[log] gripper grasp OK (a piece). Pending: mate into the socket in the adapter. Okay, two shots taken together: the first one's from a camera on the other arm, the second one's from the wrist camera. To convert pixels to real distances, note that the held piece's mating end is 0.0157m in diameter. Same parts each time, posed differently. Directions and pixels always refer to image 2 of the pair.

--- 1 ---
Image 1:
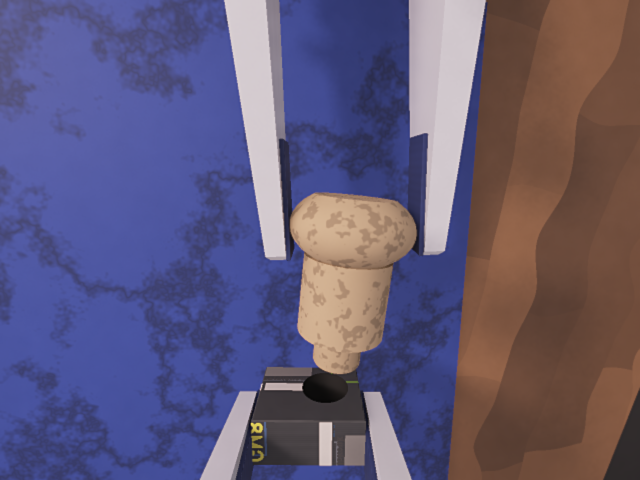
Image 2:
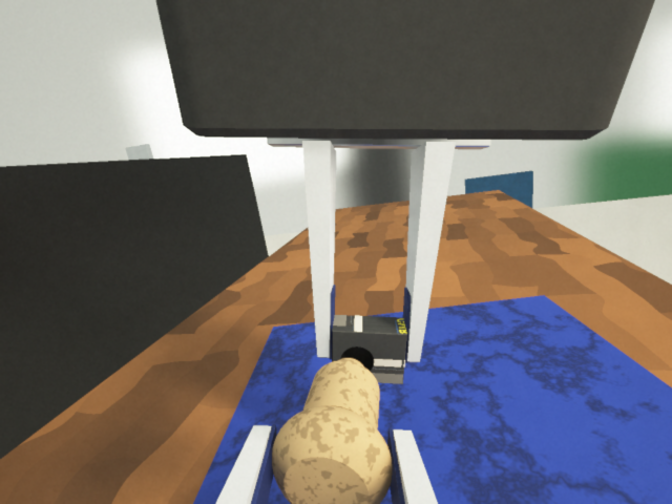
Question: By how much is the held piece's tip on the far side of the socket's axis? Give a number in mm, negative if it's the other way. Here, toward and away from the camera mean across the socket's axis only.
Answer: -3
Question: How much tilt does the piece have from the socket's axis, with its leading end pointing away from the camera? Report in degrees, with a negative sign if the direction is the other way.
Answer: 0
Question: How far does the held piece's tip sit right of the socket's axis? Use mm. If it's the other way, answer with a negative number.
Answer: -4
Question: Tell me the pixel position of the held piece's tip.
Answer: (349, 372)

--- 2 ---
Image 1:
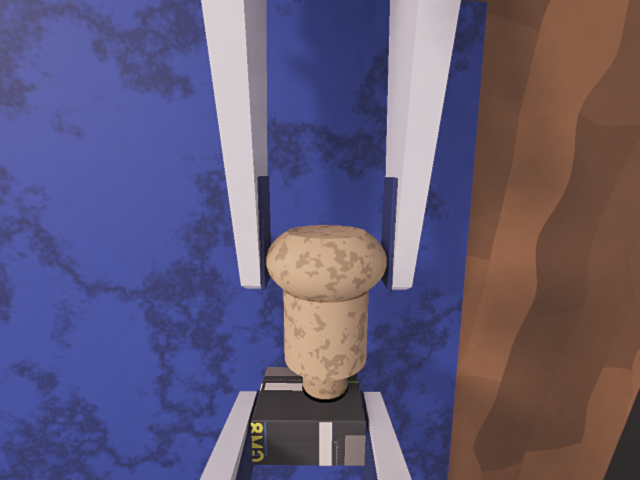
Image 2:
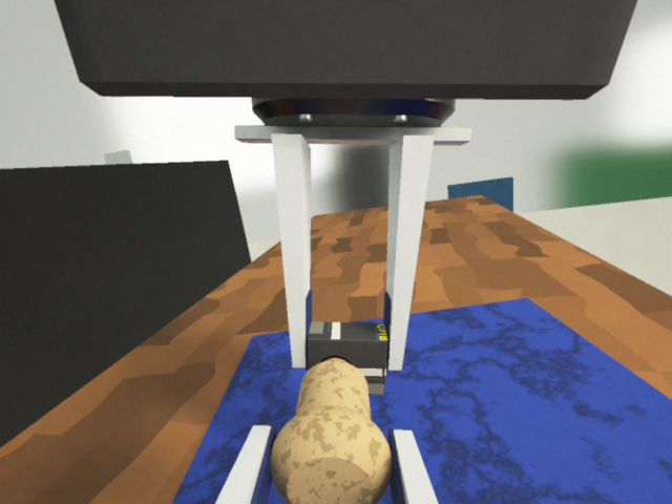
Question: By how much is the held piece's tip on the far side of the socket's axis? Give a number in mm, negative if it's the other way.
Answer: 0
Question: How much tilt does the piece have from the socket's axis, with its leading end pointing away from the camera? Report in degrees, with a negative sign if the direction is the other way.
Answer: 0
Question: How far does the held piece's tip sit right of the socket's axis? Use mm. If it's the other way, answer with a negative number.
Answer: 0
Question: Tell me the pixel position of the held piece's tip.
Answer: (335, 372)

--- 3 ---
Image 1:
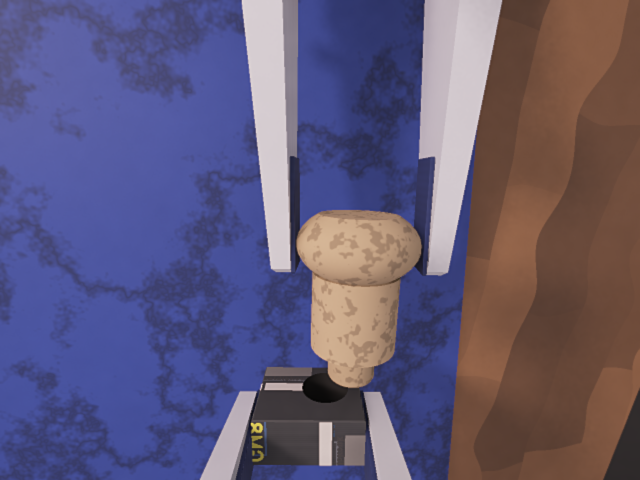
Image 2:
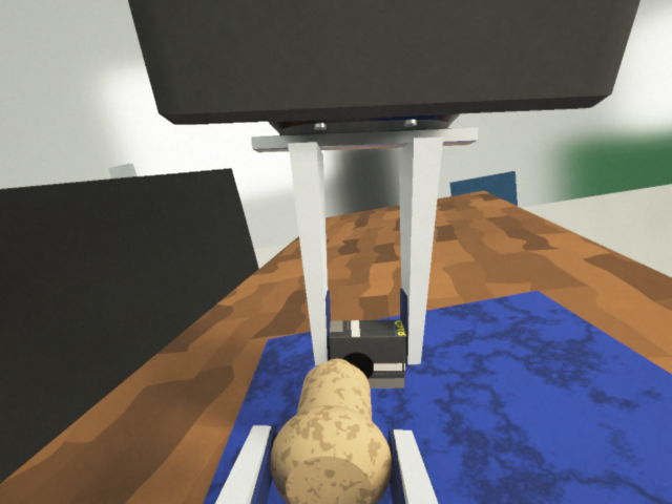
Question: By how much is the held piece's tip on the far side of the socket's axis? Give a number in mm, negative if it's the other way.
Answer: -2
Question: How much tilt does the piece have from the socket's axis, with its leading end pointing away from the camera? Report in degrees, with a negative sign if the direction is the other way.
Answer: 0
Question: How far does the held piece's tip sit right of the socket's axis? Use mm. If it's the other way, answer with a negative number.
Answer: -9
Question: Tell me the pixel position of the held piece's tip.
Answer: (337, 373)
